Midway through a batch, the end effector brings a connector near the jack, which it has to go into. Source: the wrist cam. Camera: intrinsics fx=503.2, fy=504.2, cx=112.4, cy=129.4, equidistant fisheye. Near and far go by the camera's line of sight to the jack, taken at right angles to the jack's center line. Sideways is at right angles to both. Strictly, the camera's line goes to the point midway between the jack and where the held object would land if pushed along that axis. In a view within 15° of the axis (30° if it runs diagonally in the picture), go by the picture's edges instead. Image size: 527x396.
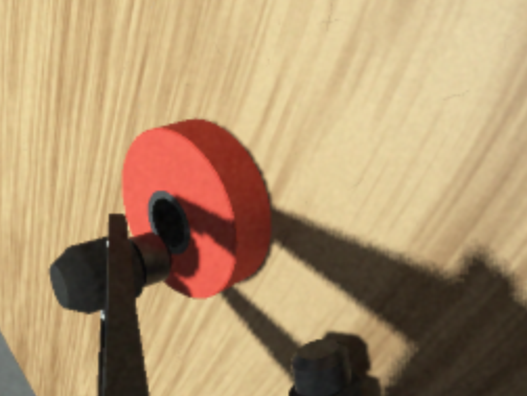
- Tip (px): (162,254)
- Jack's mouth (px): (167,222)
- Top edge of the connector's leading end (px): (156,237)
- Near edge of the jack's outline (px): (181,216)
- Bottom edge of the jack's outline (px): (177,246)
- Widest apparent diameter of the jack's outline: 51 px
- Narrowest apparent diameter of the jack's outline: 28 px
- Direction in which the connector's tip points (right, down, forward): [0.88, -0.16, 0.45]
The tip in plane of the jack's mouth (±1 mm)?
No
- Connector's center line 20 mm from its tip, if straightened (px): (112,274)
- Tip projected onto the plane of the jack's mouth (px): (176,248)
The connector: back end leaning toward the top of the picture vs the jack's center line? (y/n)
Yes
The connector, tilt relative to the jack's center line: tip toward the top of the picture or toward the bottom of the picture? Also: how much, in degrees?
4.0° down
